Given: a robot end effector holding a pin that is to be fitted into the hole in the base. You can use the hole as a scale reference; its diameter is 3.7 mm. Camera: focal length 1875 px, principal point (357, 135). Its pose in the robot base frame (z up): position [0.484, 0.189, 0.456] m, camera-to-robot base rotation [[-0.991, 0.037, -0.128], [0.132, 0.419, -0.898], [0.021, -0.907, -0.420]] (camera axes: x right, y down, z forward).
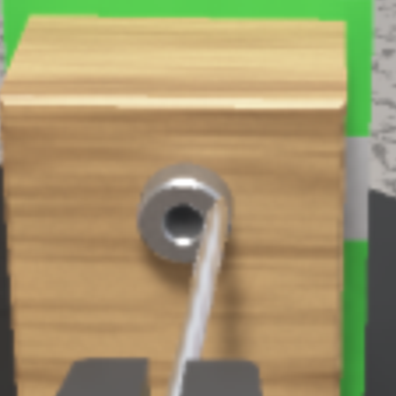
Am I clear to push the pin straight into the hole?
No. Swing the pin's back end 2.9° right and 9.5° to the near side, pivoting on its leading end. Move the pin 3.2 mm left and 4.6 mm to the far side. Then guide it straight in.
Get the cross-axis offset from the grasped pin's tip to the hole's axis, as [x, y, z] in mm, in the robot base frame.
[3.8, -0.5, -4.1]
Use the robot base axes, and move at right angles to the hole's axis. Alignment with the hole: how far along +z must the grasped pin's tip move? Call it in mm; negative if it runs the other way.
-4.1
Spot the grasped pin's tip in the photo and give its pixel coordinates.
(222, 197)
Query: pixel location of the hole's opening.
(183, 224)
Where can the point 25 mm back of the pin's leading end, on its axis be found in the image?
(183, 376)
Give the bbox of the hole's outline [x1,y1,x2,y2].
[164, 206, 203, 241]
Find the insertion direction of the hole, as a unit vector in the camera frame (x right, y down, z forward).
[-0.01, -0.42, 0.91]
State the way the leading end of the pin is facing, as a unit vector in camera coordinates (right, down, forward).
[0.07, -0.56, 0.83]
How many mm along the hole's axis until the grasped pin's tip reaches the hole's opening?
2.4 mm
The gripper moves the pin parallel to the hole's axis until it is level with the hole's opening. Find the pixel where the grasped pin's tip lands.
(223, 185)
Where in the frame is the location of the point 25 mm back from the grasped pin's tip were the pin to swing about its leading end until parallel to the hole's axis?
(205, 337)
